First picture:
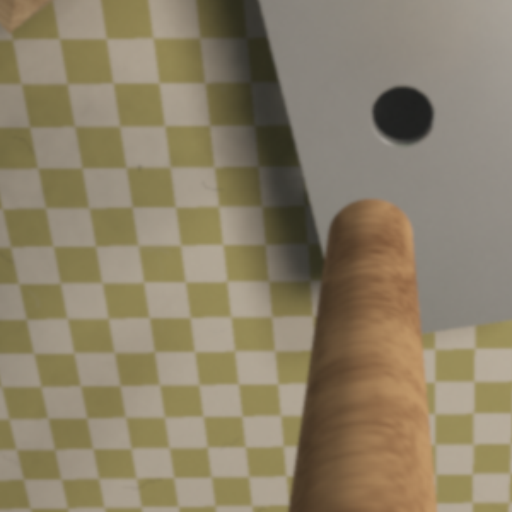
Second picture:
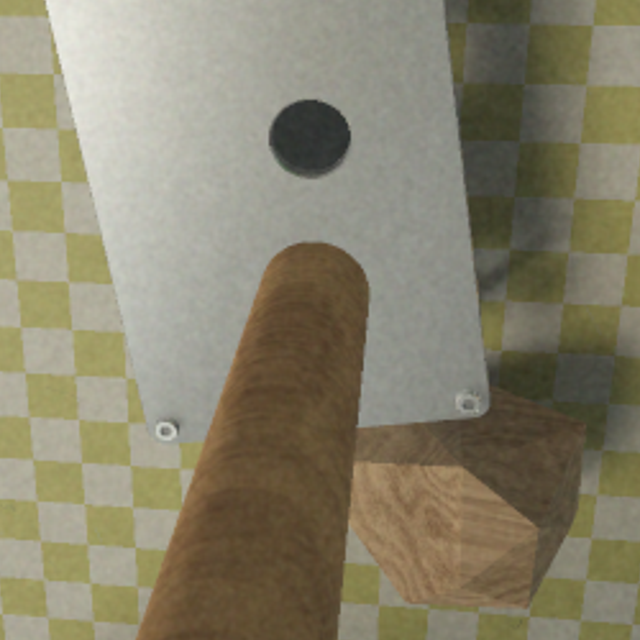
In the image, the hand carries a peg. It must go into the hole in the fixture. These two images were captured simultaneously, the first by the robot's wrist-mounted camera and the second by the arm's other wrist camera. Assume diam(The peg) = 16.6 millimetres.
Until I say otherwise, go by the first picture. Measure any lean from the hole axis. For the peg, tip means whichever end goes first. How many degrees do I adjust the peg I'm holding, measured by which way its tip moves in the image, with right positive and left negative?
3°
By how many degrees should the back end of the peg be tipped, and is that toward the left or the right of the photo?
3°, toward the left.
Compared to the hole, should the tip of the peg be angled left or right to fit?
Right.
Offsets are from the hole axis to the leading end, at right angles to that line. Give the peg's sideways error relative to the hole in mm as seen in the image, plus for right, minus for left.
-3.9 mm
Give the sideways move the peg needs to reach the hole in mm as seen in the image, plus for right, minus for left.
+3.9 mm
